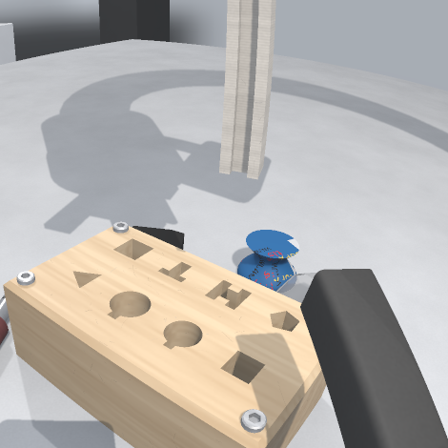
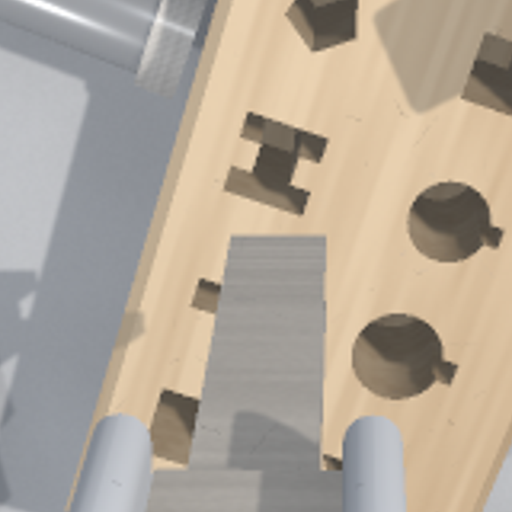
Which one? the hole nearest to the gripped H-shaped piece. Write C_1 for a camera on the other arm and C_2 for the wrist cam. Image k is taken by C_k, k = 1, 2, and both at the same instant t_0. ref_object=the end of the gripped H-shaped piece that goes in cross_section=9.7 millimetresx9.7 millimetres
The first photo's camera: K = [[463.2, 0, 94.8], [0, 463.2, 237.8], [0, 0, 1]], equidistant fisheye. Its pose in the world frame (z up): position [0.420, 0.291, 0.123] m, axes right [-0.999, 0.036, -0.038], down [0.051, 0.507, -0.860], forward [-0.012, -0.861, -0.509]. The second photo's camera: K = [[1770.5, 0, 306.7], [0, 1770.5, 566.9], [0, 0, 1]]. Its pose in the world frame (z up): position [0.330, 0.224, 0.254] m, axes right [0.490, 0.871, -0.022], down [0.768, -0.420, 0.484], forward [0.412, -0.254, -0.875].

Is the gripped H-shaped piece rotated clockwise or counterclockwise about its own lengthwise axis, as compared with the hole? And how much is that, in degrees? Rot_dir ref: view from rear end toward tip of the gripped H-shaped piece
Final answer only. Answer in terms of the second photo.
Counterclockwise, 19°

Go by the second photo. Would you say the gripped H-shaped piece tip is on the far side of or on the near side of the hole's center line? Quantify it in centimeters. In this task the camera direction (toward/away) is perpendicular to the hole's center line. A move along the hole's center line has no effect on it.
Far side, 0.03 cm

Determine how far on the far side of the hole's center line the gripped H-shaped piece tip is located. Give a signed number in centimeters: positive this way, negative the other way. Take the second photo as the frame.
0.03

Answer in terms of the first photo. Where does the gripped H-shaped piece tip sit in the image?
(241, 169)

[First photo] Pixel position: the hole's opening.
(228, 294)

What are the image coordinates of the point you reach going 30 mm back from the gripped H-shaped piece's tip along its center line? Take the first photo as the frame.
(250, 50)

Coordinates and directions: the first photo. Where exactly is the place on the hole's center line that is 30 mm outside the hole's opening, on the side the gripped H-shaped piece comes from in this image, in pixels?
(241, 203)

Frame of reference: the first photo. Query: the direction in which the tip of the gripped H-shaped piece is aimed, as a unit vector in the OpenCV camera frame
[0.04, 0.86, 0.51]

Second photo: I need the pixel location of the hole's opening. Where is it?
(275, 164)

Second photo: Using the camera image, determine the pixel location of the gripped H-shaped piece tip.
(278, 281)

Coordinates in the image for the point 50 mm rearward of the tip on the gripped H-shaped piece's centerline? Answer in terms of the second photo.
(256, 498)

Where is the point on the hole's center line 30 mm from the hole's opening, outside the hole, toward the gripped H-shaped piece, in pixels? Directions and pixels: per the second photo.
(265, 243)

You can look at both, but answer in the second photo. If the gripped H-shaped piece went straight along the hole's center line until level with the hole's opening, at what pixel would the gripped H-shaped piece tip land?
(290, 169)

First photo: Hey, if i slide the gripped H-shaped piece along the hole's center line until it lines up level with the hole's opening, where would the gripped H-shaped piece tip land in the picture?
(225, 297)

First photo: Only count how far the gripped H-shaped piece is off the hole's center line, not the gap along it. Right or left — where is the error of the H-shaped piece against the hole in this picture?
Left

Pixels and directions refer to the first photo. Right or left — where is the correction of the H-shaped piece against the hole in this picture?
Right
